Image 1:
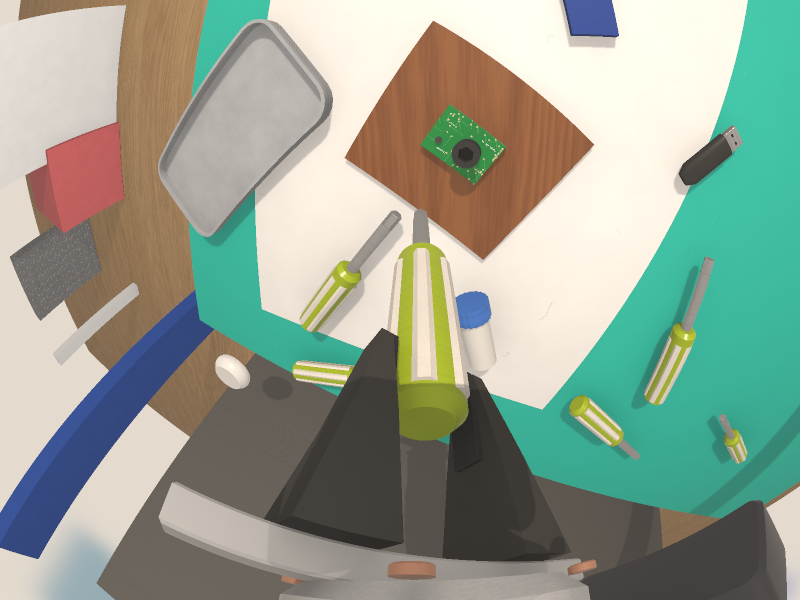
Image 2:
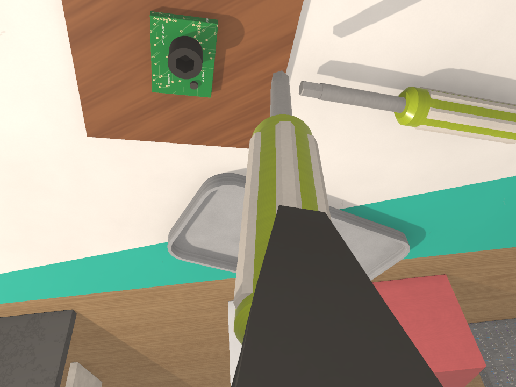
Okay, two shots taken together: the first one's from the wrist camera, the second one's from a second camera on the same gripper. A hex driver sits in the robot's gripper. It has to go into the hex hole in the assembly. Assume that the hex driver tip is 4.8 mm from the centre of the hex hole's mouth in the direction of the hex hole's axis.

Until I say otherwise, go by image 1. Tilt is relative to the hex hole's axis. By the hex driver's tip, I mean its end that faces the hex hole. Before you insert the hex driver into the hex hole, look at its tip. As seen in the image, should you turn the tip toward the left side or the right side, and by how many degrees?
The right side, 14.2 degrees
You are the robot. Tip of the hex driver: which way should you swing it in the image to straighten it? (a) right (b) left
a
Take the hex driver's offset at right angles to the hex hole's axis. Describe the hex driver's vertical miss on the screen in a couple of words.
Too far down
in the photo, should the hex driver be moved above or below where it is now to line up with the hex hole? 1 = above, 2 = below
1
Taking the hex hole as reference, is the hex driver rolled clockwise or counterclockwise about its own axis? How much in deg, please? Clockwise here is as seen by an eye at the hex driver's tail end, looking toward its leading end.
clockwise, 0.4 degrees
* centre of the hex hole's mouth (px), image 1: x=465, y=154
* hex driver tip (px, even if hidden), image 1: x=420, y=214
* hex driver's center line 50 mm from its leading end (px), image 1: x=421, y=255
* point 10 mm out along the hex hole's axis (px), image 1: x=463, y=158
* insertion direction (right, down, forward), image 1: [0.28, -0.57, 0.77]
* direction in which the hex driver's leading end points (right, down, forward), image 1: [0.03, -0.59, 0.81]
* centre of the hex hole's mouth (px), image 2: x=185, y=64
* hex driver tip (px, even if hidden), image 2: x=280, y=78
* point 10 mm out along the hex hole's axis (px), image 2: x=184, y=77
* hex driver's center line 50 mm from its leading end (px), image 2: x=281, y=130
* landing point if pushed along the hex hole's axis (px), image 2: x=278, y=72
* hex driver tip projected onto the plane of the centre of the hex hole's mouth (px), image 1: x=422, y=211
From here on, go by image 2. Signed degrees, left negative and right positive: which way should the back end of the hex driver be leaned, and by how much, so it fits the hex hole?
+6.1°
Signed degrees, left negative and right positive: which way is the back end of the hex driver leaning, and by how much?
-6.1°
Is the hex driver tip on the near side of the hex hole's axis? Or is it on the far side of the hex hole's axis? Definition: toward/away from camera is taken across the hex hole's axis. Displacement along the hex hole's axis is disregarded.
far side
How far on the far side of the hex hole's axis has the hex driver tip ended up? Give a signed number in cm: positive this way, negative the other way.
0.7
